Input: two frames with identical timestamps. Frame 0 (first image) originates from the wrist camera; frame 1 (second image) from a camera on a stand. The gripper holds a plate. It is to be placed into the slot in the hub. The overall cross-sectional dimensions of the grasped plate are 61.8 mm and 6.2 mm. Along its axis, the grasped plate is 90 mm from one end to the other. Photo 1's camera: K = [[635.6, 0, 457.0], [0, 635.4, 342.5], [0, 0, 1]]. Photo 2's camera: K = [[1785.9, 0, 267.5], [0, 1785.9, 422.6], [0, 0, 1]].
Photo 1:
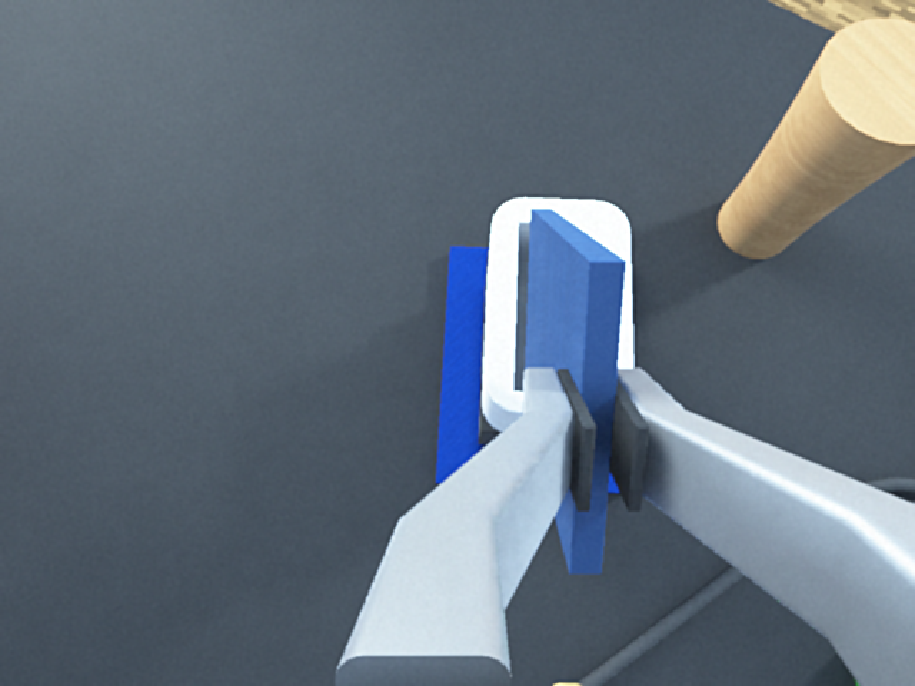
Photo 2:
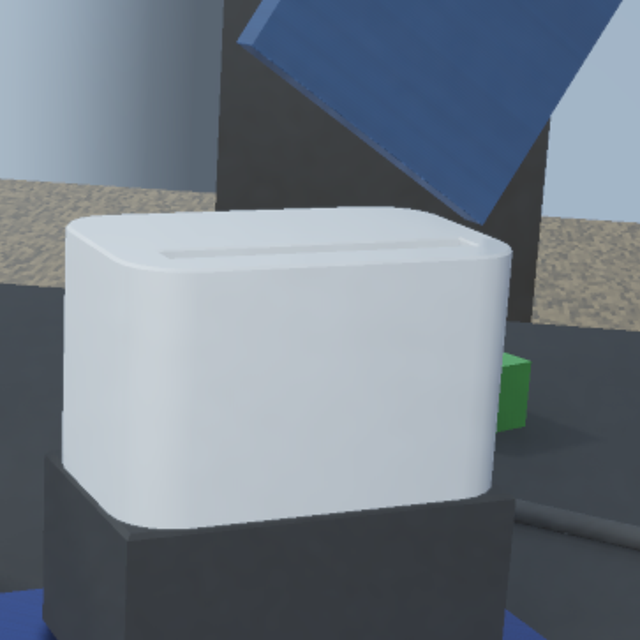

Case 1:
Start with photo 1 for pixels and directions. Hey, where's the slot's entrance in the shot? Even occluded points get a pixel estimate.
(526, 303)
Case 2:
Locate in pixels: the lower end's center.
(536, 307)
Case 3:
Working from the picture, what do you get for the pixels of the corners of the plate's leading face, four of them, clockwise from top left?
(530, 207), (551, 207), (542, 398), (523, 398)
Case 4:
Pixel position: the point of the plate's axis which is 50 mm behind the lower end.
(561, 359)
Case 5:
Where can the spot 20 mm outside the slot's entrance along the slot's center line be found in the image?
(532, 282)
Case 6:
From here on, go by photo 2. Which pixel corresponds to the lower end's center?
(364, 137)
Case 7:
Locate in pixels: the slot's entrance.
(321, 247)
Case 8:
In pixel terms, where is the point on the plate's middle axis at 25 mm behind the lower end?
(435, 23)
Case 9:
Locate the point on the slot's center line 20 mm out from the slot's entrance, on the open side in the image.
(327, 140)
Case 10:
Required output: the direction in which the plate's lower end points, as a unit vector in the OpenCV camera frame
[-0.53, 0.85, 0.00]
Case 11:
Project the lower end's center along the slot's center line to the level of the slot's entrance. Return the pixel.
(357, 243)
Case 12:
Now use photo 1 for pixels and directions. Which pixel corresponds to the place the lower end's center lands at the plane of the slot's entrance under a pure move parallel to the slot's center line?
(530, 326)
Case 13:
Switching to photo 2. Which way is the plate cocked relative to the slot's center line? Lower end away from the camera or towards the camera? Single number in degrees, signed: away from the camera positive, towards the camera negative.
-19
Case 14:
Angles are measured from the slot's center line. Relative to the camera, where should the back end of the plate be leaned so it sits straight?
Toward the camera
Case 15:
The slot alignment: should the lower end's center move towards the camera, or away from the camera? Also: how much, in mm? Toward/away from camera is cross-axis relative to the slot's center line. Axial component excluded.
towards, 5.2 mm
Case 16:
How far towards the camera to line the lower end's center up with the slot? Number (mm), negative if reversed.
5.2
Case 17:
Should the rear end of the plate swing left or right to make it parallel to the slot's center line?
left
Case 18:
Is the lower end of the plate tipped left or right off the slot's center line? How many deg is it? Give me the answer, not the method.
left, 28 degrees
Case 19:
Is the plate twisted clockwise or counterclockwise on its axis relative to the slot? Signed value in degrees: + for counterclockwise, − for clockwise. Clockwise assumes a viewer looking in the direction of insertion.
3
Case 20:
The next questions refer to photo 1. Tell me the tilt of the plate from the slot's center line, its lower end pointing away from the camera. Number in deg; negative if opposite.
32
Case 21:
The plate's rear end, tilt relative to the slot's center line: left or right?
right
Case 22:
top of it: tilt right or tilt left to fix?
left
